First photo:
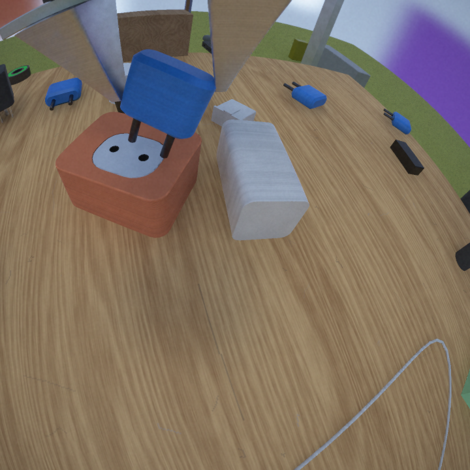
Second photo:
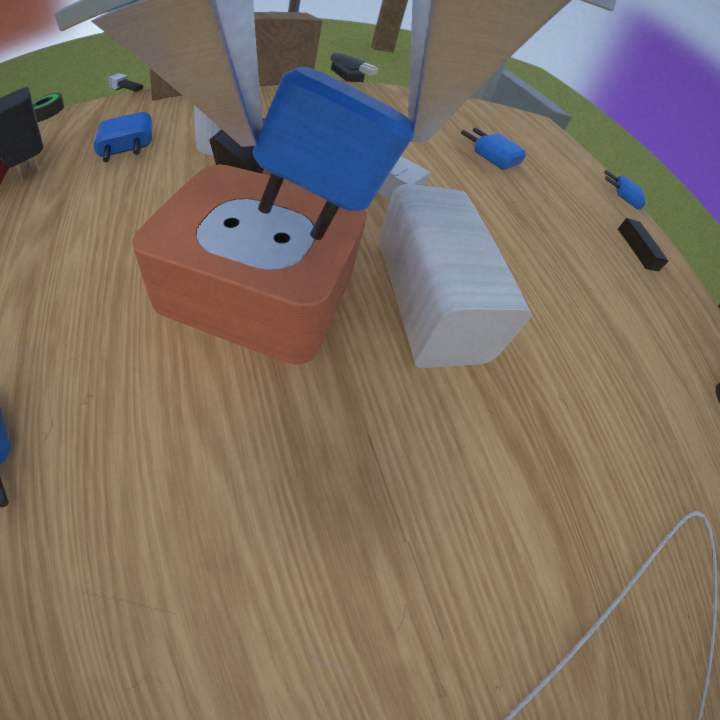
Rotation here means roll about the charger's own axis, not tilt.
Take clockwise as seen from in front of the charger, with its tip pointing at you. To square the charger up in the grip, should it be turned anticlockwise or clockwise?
clockwise
